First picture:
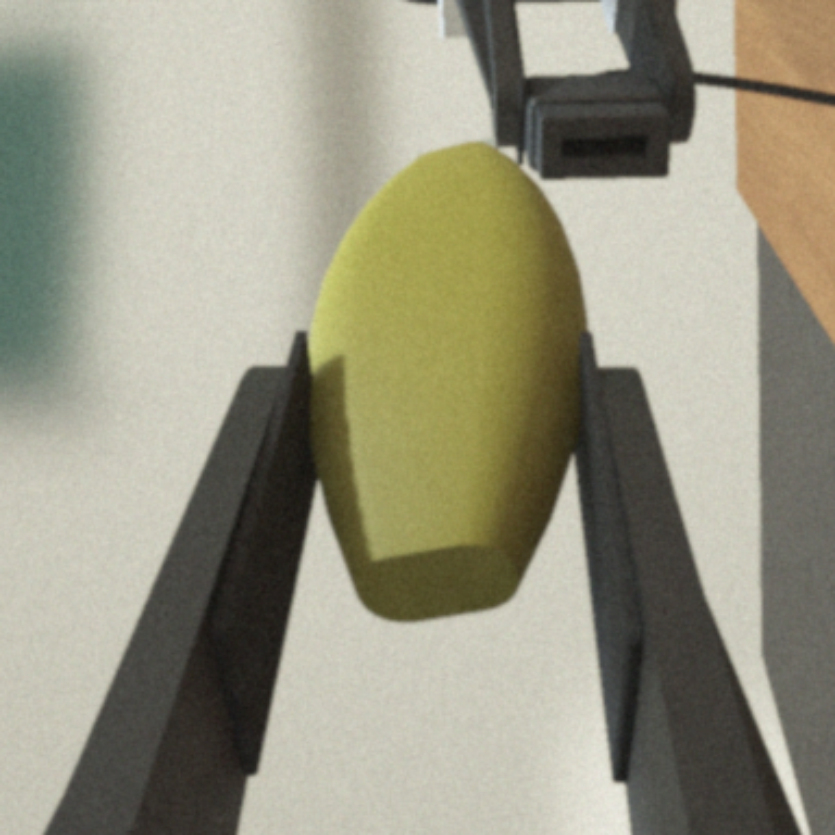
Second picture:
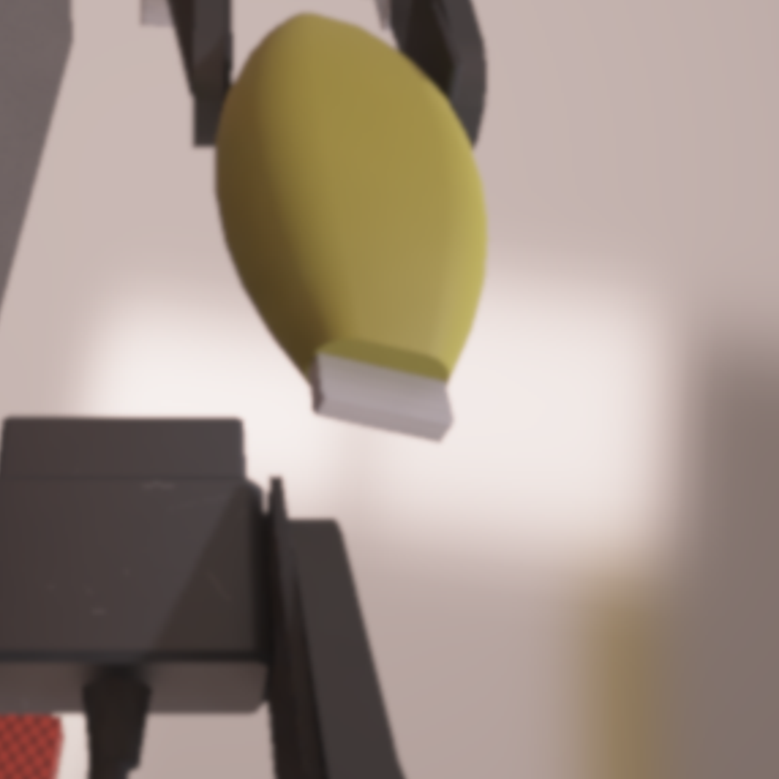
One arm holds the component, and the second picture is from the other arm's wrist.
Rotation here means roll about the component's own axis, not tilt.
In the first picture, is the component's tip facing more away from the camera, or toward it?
away
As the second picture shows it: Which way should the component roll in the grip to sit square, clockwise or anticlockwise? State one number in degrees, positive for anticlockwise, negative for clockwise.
16
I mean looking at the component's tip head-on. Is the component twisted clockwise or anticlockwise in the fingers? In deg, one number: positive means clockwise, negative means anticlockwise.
16
